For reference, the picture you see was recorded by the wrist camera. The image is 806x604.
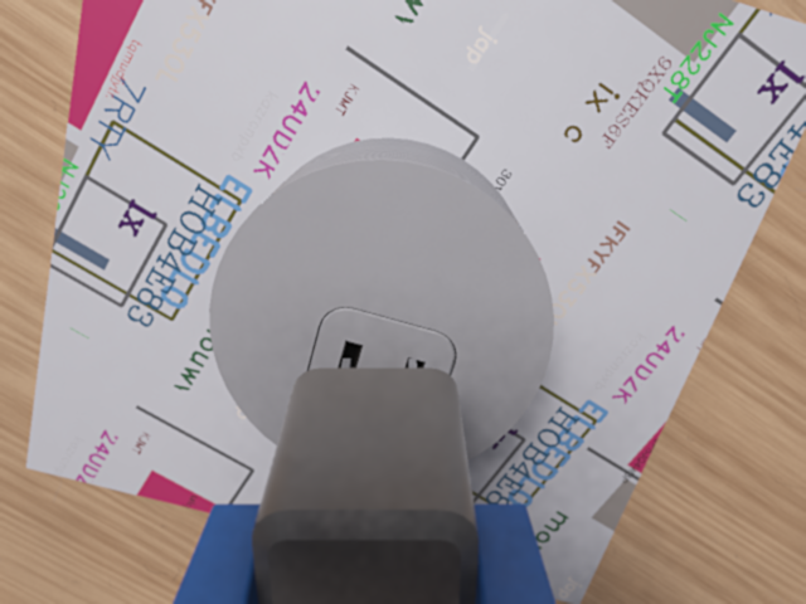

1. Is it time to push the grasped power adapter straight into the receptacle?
No. Swing the grasped power adapter's rear end 4 deg toward the camera, pivoting on its tip. Twist it 16 deg clockwise, as seen from its rear end. Then slide it straight in.
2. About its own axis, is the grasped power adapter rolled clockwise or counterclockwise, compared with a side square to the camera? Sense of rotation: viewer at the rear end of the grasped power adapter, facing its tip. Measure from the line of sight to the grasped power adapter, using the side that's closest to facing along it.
Counterclockwise
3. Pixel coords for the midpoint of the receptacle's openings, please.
(380, 369)
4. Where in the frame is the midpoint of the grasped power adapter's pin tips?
(379, 371)
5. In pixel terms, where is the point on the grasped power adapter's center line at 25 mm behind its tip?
(375, 448)
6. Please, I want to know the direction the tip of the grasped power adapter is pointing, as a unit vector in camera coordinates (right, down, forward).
[0.00, -0.40, 0.91]
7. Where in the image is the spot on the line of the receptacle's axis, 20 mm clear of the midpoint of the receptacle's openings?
(374, 420)
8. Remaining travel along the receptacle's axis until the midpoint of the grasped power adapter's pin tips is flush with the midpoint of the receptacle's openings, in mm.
1.5 mm
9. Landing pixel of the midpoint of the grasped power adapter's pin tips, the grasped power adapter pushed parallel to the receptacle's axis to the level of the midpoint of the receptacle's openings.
(380, 368)
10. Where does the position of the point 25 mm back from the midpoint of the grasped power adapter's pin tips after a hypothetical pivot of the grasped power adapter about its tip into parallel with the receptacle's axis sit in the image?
(372, 438)
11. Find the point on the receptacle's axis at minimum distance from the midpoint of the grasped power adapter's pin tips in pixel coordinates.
(379, 373)
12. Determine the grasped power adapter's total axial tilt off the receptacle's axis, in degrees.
4 deg
